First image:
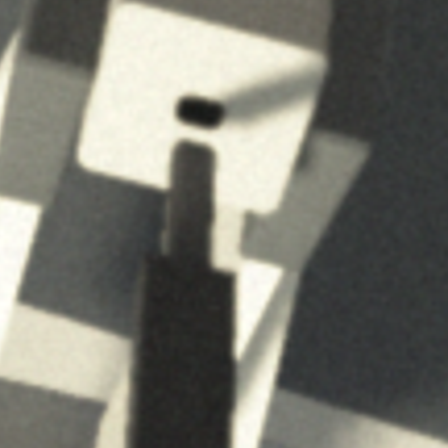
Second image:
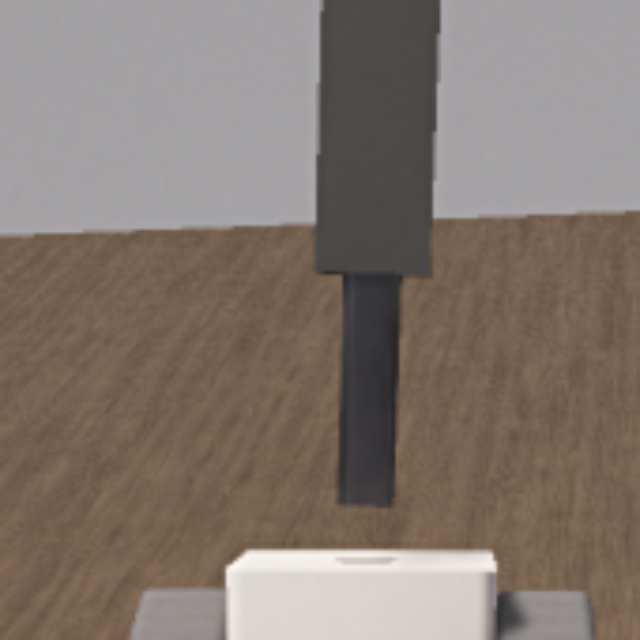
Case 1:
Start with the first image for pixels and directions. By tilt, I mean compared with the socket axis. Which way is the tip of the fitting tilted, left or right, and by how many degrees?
Left, 2 degrees
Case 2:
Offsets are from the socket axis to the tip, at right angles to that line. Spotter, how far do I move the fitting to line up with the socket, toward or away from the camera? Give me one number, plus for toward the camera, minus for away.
+1.1 mm
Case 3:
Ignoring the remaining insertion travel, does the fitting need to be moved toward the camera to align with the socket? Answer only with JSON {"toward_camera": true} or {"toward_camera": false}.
{"toward_camera": true}
